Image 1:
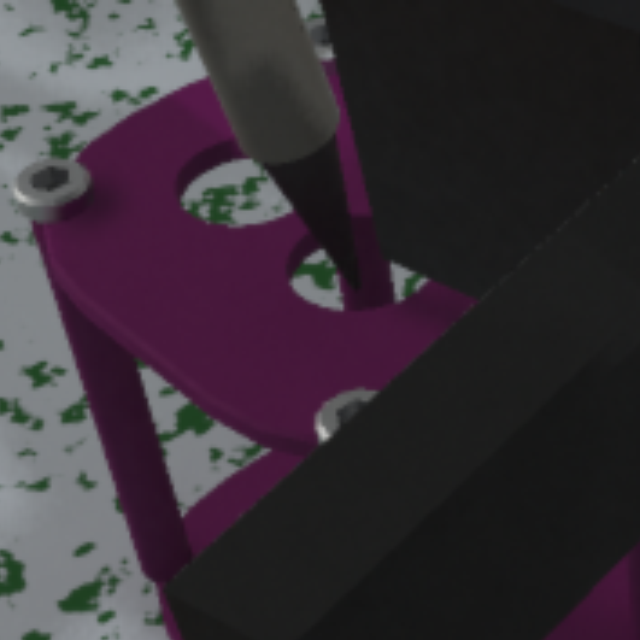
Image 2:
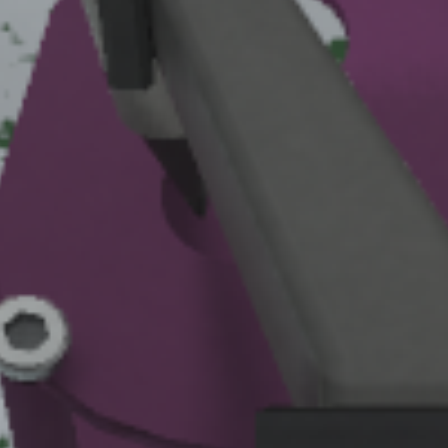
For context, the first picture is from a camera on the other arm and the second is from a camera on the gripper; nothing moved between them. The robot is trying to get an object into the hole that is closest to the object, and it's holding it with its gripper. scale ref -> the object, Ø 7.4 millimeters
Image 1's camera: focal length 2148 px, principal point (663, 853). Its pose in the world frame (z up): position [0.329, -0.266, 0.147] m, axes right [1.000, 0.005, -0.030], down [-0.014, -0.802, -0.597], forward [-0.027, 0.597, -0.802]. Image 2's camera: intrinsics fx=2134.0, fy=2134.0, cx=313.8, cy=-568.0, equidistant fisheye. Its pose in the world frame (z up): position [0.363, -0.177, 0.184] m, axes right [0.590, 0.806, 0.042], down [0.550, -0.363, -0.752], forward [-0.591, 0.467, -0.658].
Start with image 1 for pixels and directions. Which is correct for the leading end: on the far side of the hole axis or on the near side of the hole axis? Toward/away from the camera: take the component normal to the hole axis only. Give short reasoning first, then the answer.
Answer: Image 1: leading end at (356, 287), hole at (361, 261)
Image 2: leading end at (201, 214), hole at (238, 193)
Let g be the gap along the axis, d the offset away from image 1's camera, and s the offset to the right in image 1
s ≈ -0.7 mm
In image 1 it looks -1.8 mm out along the axis: 0.8 g + 0.6 d = -1.8
In image 2 it looks -2.6 mm across the axis (right is positive): 0.67 d + 0.74 s = -2.6
Solving: g = 0.1 mm, d = -3.1 mm
Answer: near side
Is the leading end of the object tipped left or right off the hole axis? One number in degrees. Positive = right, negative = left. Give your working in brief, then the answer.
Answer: Leading end at (356, 287)
20 mm back along its center line: (263, 66)
If it were straight, that would be at (314, 49)
The difference has a component of 53.0 px left
At about 14.8 px/mm, that's 53.0 / 14.8 = 3.6 mm
Its rear end leans asin(3.6 / 20) = 10° that way, so its leading end points right
Answer: 10
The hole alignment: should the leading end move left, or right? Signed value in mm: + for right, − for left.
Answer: 0.7
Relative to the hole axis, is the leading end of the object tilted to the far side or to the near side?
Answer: far side
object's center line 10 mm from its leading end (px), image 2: (179, 136)
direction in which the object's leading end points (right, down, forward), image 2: [0.11, 0.81, 0.58]
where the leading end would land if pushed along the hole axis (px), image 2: (201, 215)
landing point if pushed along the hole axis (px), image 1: (357, 289)
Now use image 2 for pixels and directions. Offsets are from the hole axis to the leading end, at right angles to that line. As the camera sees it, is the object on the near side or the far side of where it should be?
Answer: the near side
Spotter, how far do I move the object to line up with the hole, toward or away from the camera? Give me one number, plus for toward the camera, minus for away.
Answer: -1.9 mm
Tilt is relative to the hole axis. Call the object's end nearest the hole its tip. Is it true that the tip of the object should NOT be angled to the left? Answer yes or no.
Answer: no
